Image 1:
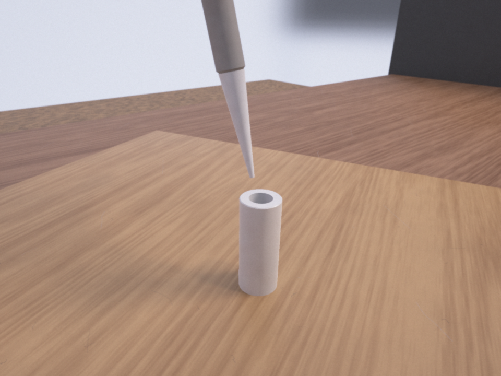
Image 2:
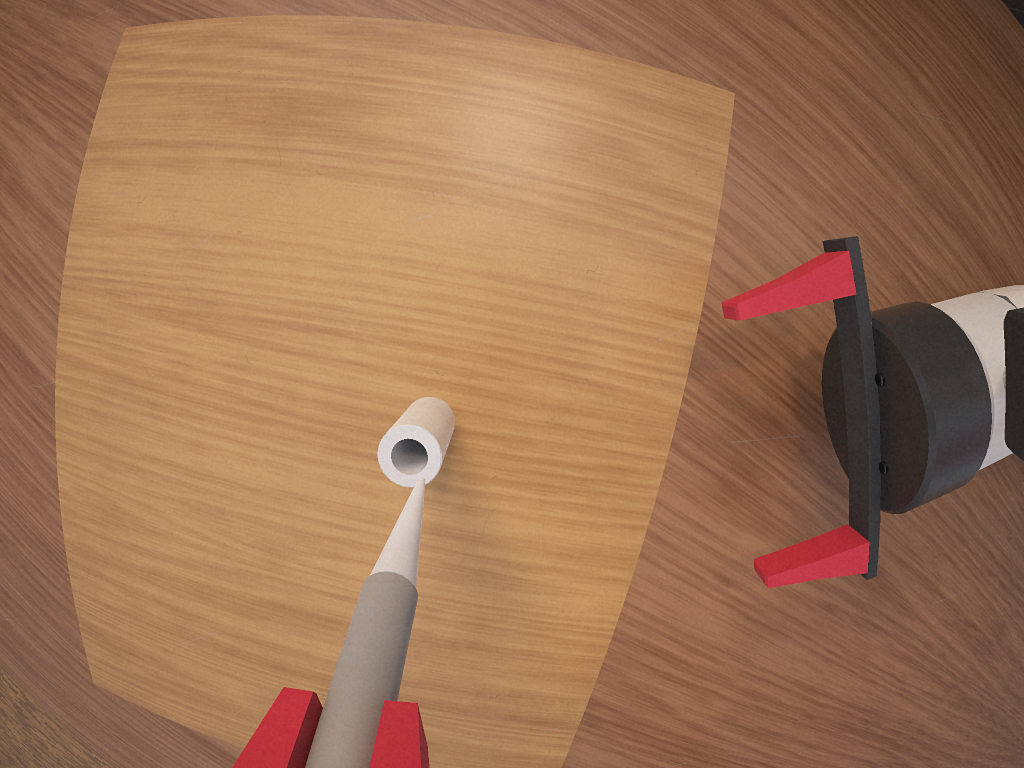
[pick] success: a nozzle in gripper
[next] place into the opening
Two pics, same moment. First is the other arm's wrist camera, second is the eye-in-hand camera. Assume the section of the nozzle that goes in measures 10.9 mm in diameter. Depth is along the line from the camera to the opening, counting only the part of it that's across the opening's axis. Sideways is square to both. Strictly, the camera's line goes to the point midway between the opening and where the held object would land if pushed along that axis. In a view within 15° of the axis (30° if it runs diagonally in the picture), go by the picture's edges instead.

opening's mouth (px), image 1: [260, 198]
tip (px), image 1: [252, 177]
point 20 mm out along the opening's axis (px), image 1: [262, 158]
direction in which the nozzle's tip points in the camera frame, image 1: [0.18, 0.92, 0.34]
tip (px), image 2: [422, 480]
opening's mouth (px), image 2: [409, 456]
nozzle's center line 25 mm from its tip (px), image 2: [407, 531]
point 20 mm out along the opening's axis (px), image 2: [397, 477]
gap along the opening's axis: 13 mm
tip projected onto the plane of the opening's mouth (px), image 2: [427, 466]
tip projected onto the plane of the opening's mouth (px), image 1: [251, 202]
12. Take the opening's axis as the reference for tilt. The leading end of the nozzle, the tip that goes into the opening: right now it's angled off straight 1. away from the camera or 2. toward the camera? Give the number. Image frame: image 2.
2
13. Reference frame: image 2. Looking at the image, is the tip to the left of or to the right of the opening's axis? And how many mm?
7 mm right
